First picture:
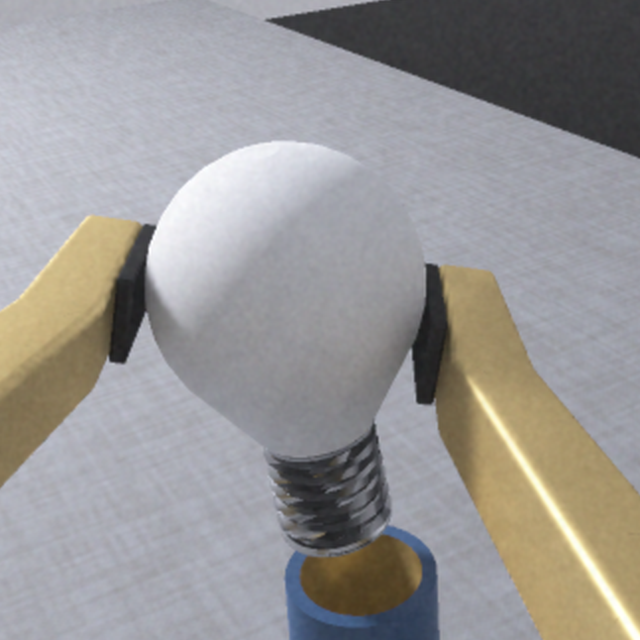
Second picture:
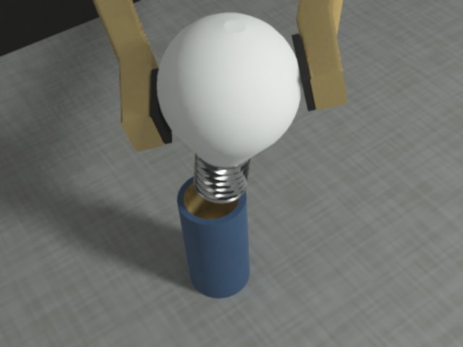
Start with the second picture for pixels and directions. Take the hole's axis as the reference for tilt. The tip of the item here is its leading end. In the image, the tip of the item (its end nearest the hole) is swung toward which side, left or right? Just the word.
left
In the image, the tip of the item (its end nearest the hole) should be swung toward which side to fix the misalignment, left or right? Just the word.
right
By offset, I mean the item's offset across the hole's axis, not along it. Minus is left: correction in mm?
-3.1 mm
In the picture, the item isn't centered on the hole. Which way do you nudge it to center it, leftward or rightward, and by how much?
Leftward, 3.1 mm
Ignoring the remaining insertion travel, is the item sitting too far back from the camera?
No.
